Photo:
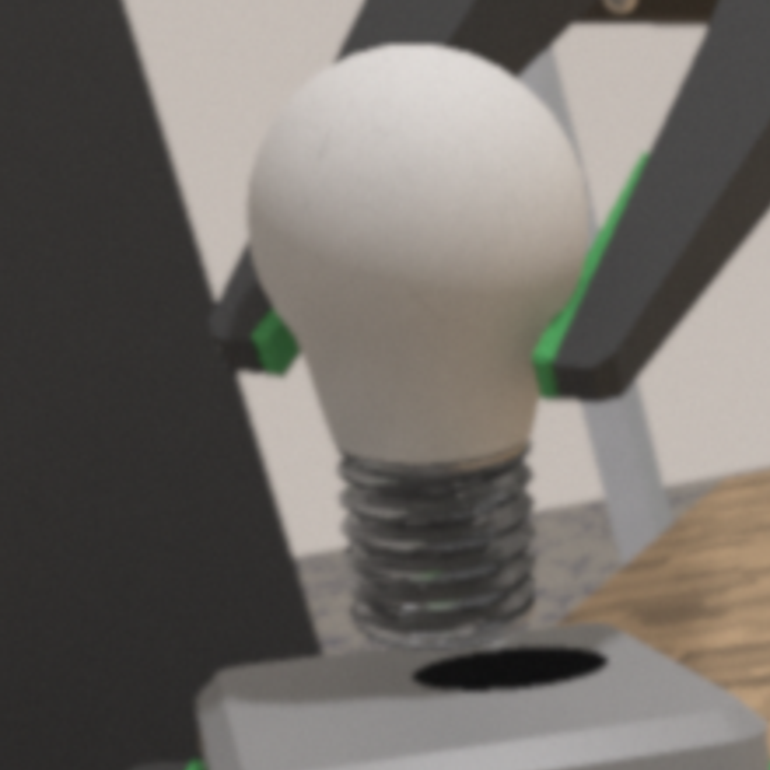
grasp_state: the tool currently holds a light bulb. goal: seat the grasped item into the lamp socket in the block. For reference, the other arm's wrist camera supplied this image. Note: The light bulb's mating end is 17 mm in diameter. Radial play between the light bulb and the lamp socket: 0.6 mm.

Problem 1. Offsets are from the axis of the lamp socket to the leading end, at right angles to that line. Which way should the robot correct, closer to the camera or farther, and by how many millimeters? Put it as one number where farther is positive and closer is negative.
+2.8 mm

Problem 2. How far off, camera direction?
2.8 mm too close to the camera.

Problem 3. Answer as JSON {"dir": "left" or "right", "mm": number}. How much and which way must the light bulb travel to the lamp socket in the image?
{"dir": "right", "mm": 5.6}

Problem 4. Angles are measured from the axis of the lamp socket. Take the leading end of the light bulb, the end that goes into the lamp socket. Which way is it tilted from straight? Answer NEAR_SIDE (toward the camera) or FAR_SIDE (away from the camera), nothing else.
FAR_SIDE
